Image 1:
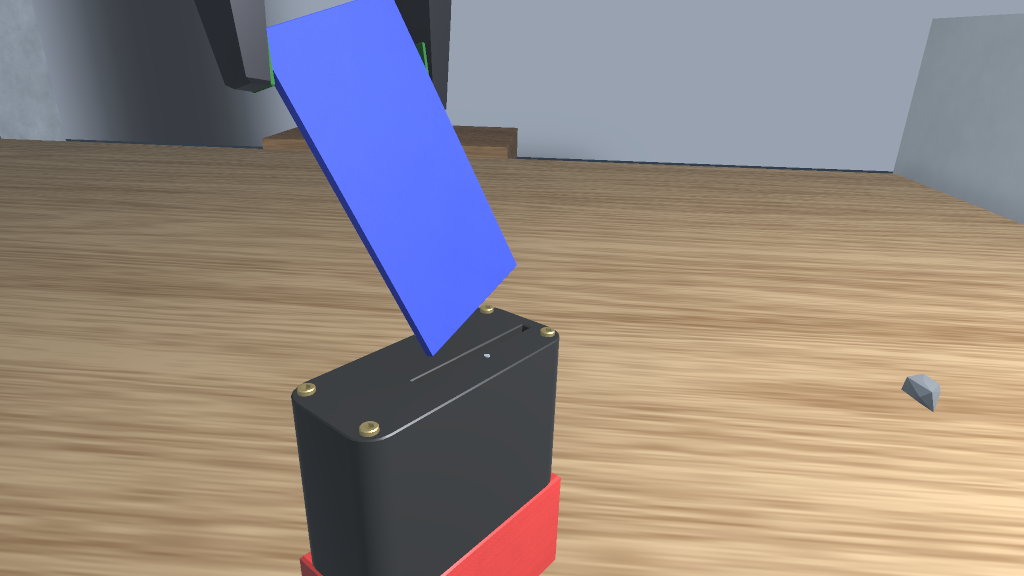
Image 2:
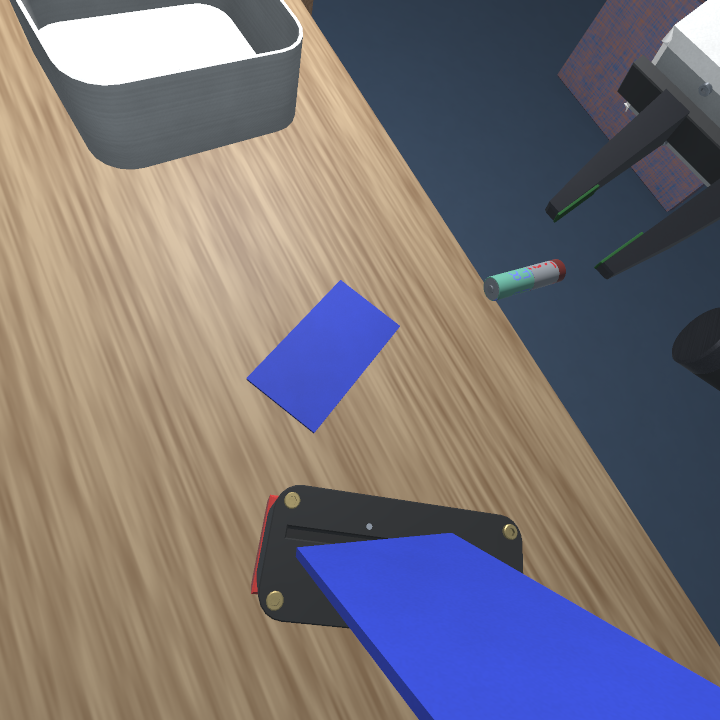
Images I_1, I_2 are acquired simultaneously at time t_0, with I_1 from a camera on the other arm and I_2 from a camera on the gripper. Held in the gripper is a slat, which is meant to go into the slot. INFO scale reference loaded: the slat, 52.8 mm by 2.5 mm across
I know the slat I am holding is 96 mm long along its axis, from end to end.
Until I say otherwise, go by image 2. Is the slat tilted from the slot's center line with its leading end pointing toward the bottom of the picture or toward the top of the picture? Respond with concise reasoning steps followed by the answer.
Leading end at (380, 543)
50 mm back along its center line: (506, 643)
If it were straight, that would be at (449, 549)
The difference has a component of 99.8 px toward the bottom of the picture
At about 5.84 px/mm, that's 99.8 / 5.84 = 17.1 mm
Its back end leans asin(17.1 / 50) = 20° that way, so its leading end points toward the top of the picture
Answer: Up

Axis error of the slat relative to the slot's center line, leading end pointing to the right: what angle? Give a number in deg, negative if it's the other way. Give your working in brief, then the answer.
Leading end at (380, 543)
50 mm back along its center line: (506, 643)
If it were straight, that would be at (449, 549)
The difference has a component of 59.1 px to the right
At about 4.73 px/mm, that's 59.1 / 4.73 = 12.5 mm
Its back end leans asin(12.5 / 50) = 14° that way, so its leading end points to the left
Answer: -14

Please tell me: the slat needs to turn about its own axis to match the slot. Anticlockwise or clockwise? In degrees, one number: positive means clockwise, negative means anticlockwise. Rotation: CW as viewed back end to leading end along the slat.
+9

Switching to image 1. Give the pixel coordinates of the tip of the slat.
(476, 307)

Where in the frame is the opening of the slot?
(475, 351)

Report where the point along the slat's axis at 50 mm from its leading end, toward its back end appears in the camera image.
(404, 166)

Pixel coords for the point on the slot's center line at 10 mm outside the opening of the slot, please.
(476, 324)

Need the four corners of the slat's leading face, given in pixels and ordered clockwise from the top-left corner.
(511, 266), (517, 265), (433, 356), (427, 356)

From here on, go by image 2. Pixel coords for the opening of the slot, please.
(367, 542)

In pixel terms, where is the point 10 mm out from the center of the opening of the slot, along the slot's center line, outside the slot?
(375, 543)

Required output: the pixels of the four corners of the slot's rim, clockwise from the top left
(287, 526), (443, 546), (443, 557), (286, 537)

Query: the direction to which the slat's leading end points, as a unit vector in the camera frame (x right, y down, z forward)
[-0.45, -0.01, 0.89]

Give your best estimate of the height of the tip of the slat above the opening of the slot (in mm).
16.2 mm

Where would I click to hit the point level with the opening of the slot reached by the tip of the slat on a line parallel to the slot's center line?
(367, 542)

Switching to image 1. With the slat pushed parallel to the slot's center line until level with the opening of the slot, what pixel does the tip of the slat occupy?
(476, 351)

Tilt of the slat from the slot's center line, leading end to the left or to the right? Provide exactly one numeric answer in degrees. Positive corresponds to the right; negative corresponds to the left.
+25
